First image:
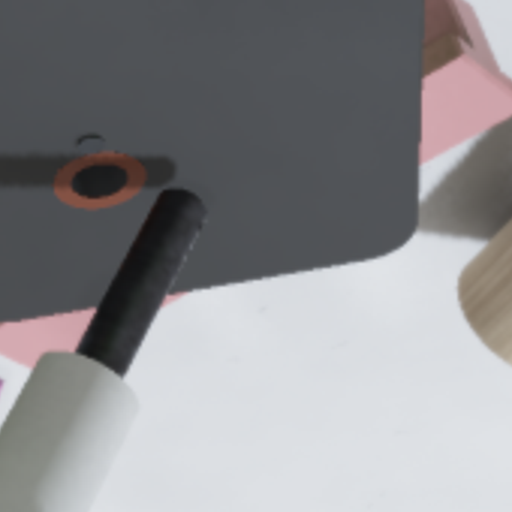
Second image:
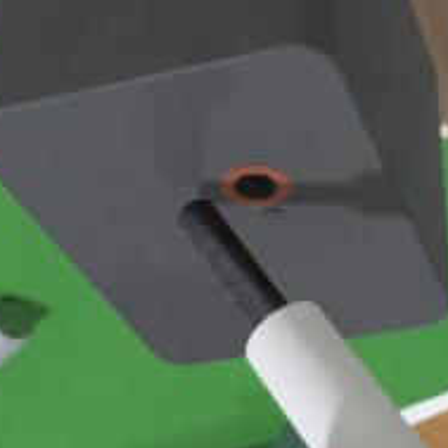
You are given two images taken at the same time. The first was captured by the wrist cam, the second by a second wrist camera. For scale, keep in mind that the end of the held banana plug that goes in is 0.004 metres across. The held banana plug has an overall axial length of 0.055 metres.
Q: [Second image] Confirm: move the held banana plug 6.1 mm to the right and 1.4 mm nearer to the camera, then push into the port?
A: No. Swing the held banana plug's rear end 31° to the left and 11° further from the camera, pivoting on its tip. Then make that move, and guide it straight in.
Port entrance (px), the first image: (99, 180)
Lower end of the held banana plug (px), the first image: (185, 200)
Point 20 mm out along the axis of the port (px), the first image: (144, 407)
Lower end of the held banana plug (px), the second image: (193, 210)
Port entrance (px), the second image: (255, 186)
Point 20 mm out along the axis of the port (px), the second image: (246, 364)
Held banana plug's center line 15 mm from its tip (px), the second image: (267, 311)
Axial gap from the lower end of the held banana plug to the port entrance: 2.5 mm
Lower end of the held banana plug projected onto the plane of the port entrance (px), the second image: (194, 190)
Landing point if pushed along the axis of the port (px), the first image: (179, 175)
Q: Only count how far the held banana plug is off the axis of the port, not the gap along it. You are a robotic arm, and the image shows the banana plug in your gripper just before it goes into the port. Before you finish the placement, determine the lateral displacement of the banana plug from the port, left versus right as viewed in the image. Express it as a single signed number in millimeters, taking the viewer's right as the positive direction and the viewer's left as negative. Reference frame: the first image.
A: +6.1 mm
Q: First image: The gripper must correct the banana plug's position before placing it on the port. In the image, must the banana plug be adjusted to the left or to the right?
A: To the left
